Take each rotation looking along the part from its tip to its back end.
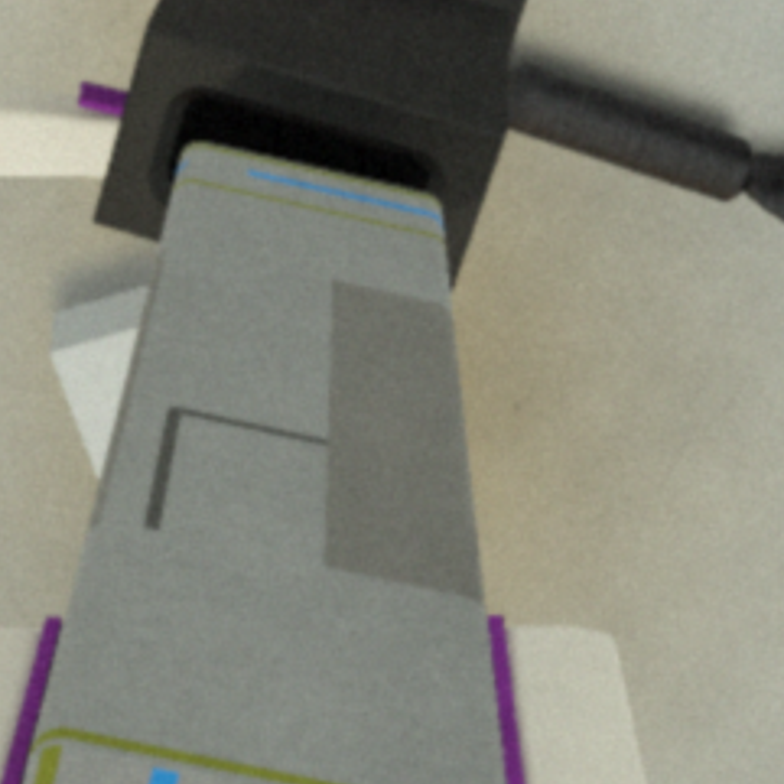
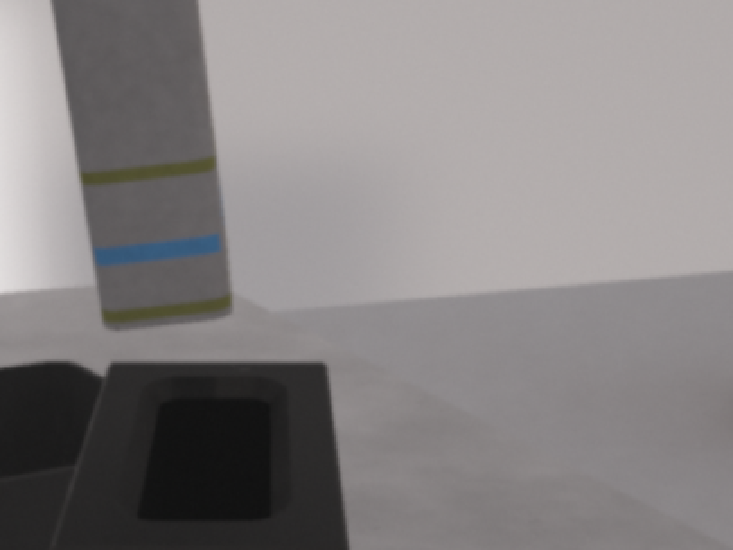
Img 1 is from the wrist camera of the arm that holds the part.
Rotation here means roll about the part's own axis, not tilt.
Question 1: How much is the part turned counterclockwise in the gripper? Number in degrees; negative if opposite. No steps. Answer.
14
